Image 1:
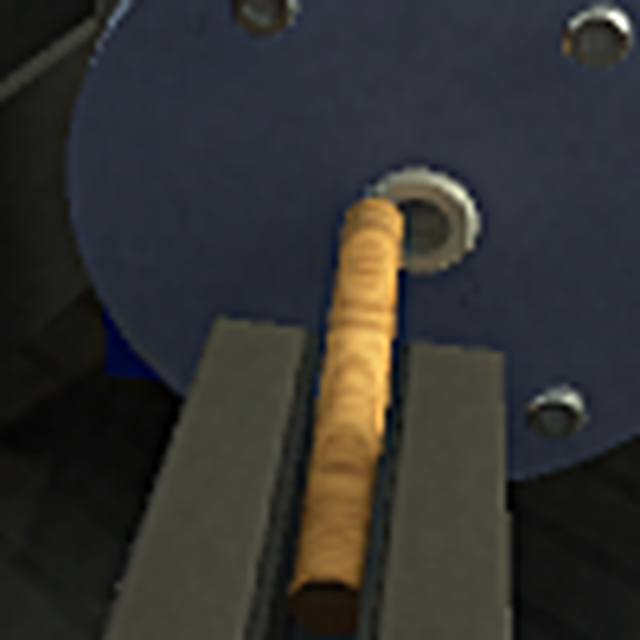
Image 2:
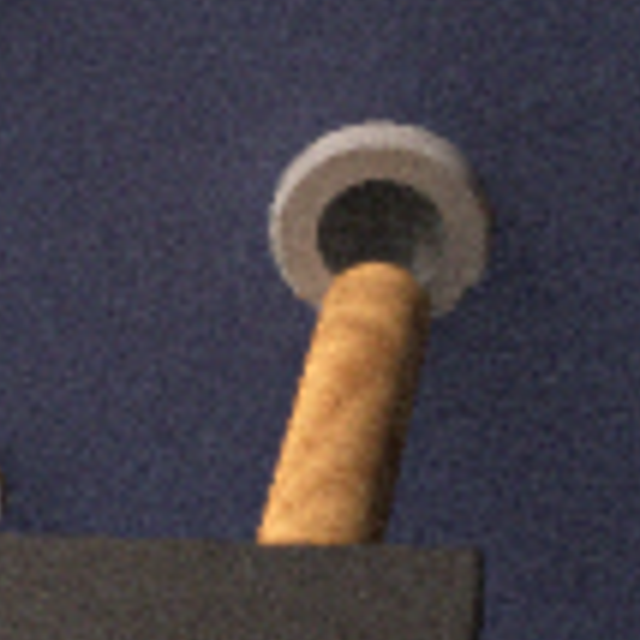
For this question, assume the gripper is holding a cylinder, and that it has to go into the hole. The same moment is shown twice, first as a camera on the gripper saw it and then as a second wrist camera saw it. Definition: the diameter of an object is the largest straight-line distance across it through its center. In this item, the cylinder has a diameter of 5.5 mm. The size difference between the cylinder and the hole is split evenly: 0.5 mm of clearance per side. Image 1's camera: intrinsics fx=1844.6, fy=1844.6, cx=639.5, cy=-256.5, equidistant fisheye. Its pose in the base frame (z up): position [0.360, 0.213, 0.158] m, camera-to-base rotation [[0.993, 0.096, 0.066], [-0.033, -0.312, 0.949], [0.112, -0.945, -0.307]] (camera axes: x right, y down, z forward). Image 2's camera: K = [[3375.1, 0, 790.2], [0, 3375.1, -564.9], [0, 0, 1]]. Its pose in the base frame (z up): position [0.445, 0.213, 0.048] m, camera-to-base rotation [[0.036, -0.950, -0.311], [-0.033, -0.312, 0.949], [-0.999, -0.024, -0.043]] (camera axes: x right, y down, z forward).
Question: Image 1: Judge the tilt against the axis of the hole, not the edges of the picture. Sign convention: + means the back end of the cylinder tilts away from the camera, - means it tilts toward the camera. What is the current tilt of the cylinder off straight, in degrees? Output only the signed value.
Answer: -3
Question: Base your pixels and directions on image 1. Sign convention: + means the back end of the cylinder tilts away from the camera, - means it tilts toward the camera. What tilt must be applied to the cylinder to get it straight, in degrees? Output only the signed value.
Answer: +3
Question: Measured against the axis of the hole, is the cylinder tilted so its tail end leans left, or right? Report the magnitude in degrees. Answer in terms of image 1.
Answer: right, 1 deg
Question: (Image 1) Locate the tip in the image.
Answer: x=373, y=223
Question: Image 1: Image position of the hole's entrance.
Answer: x=417, y=227
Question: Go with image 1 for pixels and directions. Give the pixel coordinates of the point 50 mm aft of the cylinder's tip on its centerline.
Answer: x=332, y=570
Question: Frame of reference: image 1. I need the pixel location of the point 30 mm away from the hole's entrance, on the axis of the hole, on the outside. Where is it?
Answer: x=391, y=426
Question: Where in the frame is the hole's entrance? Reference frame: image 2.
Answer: x=381, y=237
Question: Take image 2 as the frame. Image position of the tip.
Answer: x=378, y=312
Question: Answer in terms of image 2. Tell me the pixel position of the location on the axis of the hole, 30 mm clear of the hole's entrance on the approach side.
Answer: x=321, y=628
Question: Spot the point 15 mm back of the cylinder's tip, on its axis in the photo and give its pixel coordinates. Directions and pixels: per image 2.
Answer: x=335, y=487
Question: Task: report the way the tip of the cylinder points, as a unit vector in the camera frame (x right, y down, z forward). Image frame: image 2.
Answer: [0.01, -0.28, 0.96]
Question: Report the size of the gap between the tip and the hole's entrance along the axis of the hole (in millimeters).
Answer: 0.3 mm
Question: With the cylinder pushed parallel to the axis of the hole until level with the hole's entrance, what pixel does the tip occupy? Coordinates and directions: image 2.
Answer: x=378, y=309
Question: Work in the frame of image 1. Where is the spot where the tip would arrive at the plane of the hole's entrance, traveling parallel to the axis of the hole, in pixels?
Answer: x=374, y=221
